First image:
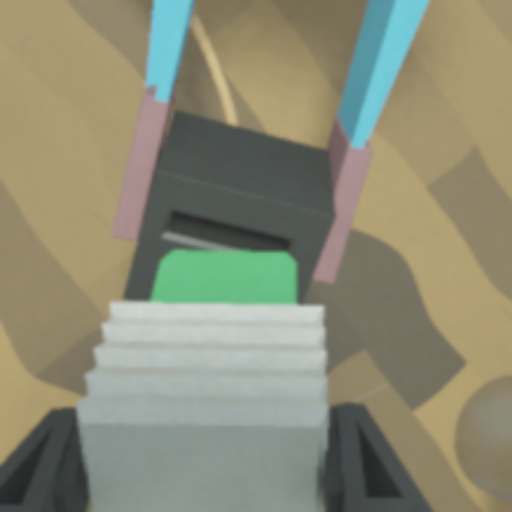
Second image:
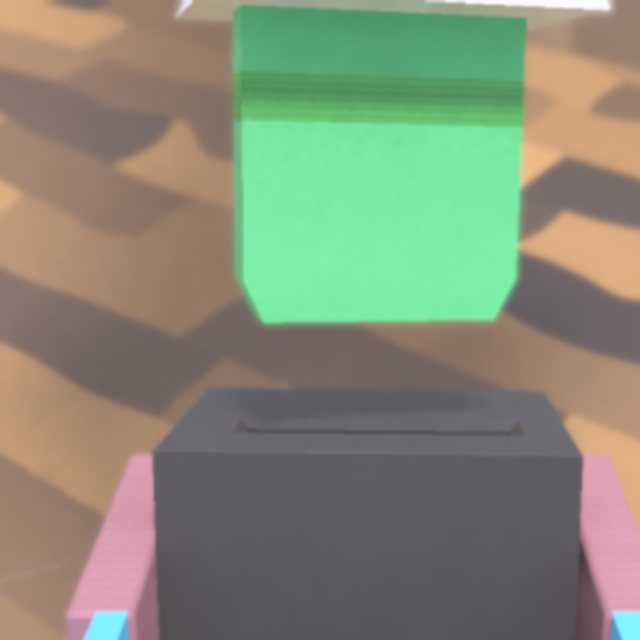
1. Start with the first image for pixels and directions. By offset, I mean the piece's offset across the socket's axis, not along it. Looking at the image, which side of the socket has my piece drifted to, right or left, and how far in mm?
Right, 0.7 mm

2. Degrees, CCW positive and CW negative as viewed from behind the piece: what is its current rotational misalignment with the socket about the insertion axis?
16°

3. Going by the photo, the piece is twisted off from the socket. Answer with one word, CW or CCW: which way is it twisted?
CCW

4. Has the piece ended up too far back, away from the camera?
No

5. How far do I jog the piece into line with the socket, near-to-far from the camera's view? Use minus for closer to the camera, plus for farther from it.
+2.4 mm
